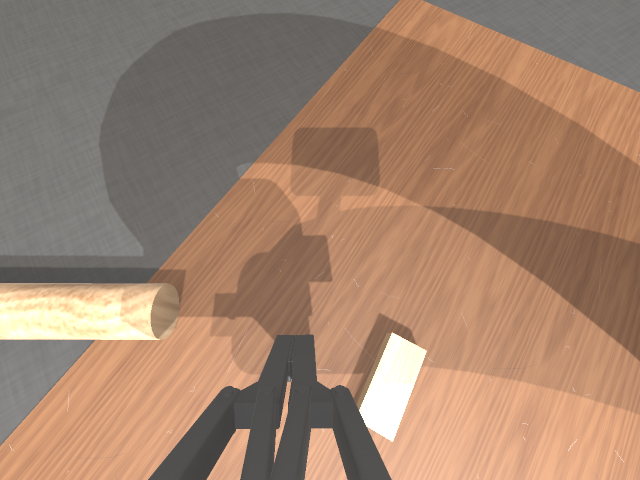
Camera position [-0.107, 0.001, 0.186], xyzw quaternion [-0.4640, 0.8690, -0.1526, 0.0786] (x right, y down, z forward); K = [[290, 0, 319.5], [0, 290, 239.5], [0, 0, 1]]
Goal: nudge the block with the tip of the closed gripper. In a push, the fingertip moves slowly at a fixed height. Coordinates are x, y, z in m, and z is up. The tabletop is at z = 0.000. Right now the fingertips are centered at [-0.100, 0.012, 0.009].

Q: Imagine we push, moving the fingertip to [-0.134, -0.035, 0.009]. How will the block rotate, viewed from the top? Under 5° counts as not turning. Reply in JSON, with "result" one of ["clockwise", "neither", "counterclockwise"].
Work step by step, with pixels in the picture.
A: The push goes from [295, 343] to [396, 348].
In the picture, it goes mostly right.
The center of mass is at [389, 382].
The push's line passes above the center of mass.
Pushing right, above the center of mass, turns it clockwise.
Answer: {"result": "clockwise"}
